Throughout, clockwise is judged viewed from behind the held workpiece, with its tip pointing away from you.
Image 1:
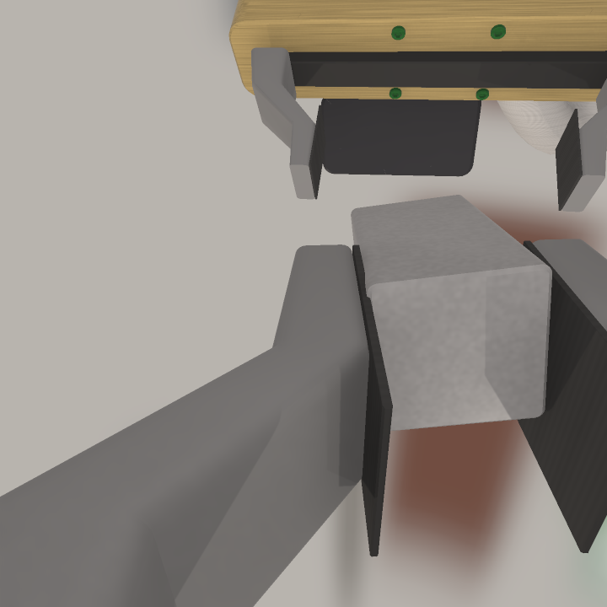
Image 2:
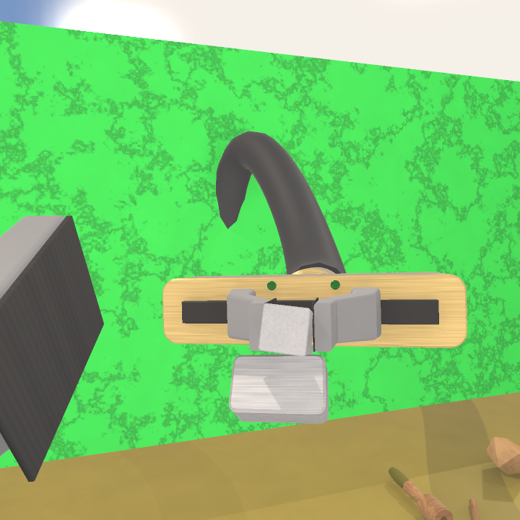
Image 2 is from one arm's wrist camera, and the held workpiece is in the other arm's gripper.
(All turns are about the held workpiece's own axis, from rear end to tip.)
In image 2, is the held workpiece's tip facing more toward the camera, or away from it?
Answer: toward
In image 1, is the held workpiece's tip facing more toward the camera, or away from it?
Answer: away
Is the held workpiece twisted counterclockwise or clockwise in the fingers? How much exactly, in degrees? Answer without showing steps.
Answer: 7° counterclockwise
